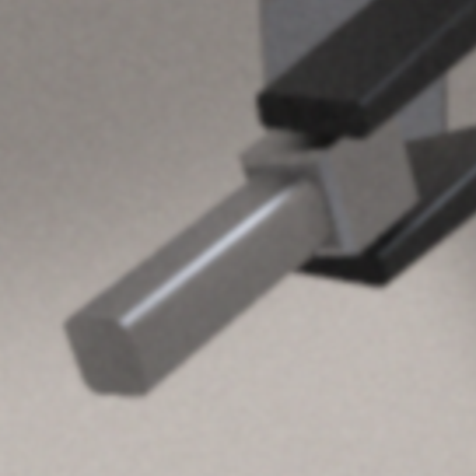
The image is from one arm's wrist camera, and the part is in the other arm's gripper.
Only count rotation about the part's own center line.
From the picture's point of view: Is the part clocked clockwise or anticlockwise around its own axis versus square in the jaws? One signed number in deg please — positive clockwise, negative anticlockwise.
-9

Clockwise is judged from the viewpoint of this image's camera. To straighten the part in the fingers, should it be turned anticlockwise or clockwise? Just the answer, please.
Clockwise

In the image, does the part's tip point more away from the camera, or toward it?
Toward
